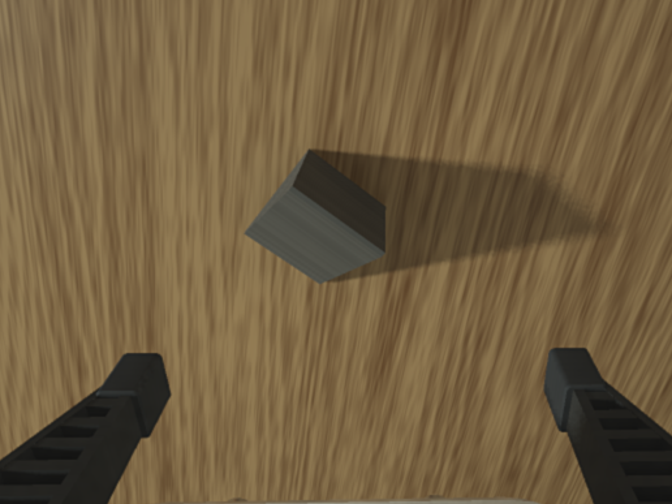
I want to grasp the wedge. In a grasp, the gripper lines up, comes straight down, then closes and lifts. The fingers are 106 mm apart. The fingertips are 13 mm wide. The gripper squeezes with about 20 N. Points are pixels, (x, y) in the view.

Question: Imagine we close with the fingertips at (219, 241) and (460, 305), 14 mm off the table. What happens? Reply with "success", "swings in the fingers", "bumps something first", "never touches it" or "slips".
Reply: slips
